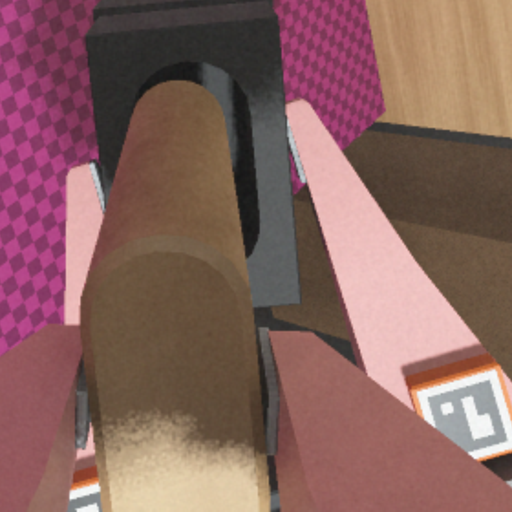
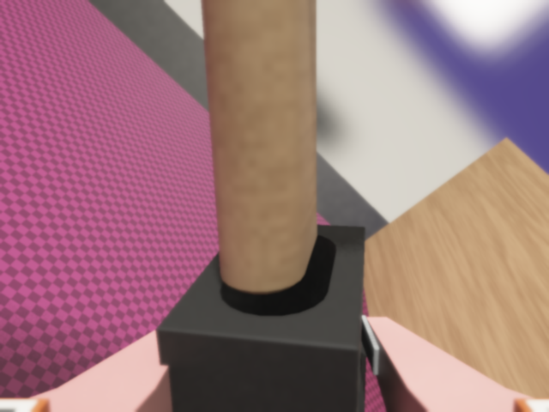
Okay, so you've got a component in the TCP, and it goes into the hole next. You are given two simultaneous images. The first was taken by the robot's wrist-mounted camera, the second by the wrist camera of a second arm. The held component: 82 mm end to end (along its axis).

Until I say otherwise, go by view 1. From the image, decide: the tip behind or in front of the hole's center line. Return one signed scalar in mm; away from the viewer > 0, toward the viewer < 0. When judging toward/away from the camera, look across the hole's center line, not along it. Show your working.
View 1: tip at [183, 177], hole at [195, 173]
View 2: tip at [273, 256], hole at [283, 265]
Let g be the gap along the axis, d the offset away from view 1's camera, and s the offset to the right in view 1
s ≈ -2.2 mm
In view 1 it looks 0.8 mm out along the axis: 0.28 g + 0.96 d + 0.02 s = 0.8
In view 2 it looks 2.2 mm out along the axis: 0.9 g - 0.41 d - 0.13 s = 2.2
Solving: g = 2.2 mm, d = 0.2 mm
Final answer: 0.2
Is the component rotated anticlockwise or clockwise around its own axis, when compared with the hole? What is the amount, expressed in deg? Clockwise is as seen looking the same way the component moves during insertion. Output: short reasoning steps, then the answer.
Across its tip, its midline runs from [143, 181] to [223, 174]
Matched to the hole, that would run from [143, 181] to [223, 174]
So it's rolled about 0°
Final answer: 0°
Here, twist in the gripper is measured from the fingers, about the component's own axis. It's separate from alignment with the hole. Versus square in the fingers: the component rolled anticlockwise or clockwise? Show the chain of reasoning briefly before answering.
Across its tip, its midline runs from [143, 181] to [223, 174]
Square in the fingers, that would run from [143, 176] to [223, 178]
So it's rolled about 7° anticlockwise
Final answer: anticlockwise
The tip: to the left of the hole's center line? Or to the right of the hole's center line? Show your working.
Tip at [183, 177], hole at [195, 173]
Gap along the axis ≈ 2.2 mm
Pushed straight in, it lands at [183, 174]
Its miss has a component of 12.1 px to the left
Scale that way ≈ 5.42 px/mm
Offset = 12.1 / 5.42 = 2.2 mm
Final answer: left
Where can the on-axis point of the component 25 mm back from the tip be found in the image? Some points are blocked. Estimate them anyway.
[182, 223]
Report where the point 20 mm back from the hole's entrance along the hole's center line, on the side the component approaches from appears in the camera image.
[196, 207]
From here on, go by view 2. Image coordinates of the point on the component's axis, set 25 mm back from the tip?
[269, 145]
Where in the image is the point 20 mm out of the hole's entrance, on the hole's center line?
[281, 179]
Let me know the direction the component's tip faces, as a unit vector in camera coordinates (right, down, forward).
[0.03, 0.95, 0.30]
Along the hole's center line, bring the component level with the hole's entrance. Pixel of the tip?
[273, 265]
